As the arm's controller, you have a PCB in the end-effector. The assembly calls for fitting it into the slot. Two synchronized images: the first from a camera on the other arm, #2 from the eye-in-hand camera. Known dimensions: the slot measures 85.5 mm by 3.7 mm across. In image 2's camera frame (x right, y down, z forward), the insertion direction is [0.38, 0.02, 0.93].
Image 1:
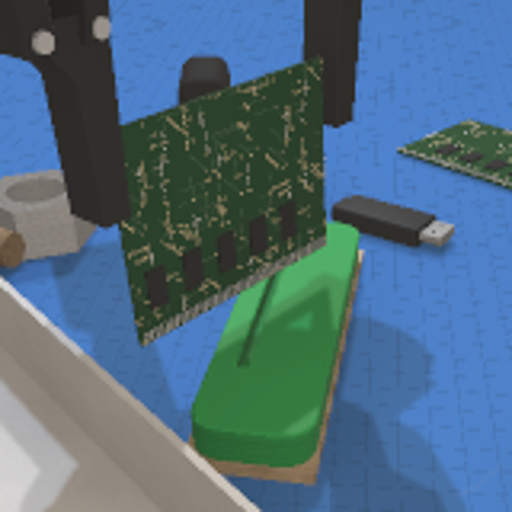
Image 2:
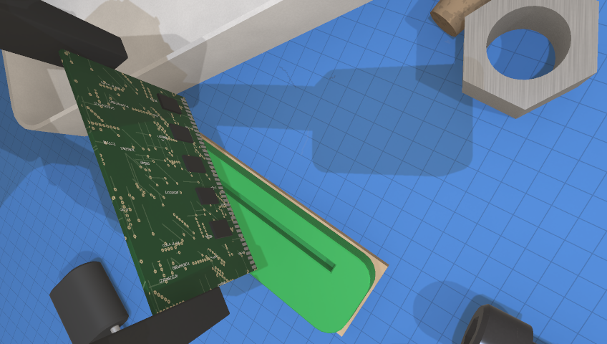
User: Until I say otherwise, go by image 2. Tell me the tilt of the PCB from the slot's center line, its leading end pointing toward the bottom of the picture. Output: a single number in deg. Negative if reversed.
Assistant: 2
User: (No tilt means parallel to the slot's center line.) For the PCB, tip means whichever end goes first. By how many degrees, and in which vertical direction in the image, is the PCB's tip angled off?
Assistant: 2° down
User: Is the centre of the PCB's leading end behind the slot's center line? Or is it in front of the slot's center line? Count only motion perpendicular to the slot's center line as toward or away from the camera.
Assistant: Behind
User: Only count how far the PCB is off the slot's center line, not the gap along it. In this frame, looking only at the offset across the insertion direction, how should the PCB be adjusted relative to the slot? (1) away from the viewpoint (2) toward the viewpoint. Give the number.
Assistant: 2
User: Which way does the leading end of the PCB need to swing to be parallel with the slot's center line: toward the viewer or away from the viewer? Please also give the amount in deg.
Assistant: Toward, 4 degrees
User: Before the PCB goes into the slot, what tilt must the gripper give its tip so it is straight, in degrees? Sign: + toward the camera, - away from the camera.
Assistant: +4°
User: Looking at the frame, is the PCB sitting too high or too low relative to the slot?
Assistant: Too high
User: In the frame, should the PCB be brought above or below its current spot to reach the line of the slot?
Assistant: Below
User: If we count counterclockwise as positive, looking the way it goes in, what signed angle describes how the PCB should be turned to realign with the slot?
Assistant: 31°
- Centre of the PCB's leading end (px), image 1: (241, 291)
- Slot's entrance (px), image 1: (268, 294)
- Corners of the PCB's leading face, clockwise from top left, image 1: (144, 343), (319, 246), (323, 247), (148, 344)
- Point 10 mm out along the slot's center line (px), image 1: (267, 267)
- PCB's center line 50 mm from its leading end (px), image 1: (226, 129)
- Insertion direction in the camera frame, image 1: [0.02, 0.79, 0.61]
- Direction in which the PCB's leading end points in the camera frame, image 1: [0.07, 0.82, 0.57]
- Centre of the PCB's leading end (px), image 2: (218, 179)
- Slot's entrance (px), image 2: (255, 210)
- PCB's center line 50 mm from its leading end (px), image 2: (131, 174)
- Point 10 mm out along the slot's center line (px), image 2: (243, 212)
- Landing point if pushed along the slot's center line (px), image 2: (231, 179)
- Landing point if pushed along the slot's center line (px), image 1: (242, 320)
